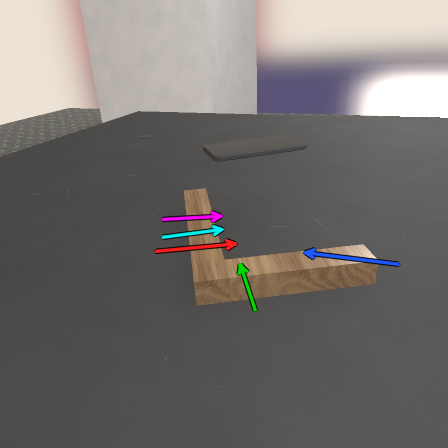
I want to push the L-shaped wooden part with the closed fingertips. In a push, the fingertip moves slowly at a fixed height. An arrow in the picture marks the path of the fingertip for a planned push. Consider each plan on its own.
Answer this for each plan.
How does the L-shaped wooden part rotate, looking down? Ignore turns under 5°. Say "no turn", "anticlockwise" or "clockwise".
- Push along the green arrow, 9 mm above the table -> no turn
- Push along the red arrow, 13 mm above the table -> no turn
